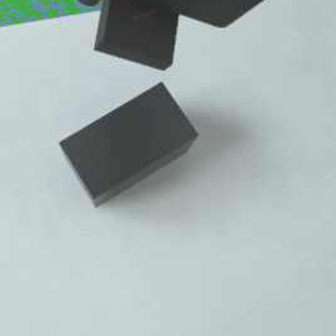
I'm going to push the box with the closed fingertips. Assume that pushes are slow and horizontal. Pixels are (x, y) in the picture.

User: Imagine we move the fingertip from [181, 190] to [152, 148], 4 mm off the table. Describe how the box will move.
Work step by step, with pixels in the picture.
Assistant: In the picture, it goes mostly up.
The center of mass is at [127, 147]. Projected to the push's height, it's at [126, 154].
The push's line passes right of the center of mass.
Pushing up, right of the center of mass, turns it counterclockwise.
Answer: It slides, and turns counterclockwise by about 30° (seen from above).
